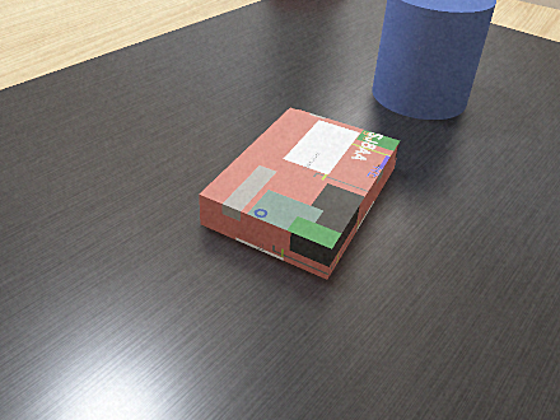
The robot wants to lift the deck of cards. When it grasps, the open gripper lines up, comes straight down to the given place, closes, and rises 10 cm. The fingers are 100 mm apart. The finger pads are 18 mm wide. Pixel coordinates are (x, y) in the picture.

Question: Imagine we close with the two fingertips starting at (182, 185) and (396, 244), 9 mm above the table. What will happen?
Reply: It's held firmly, and lifts cleanly.
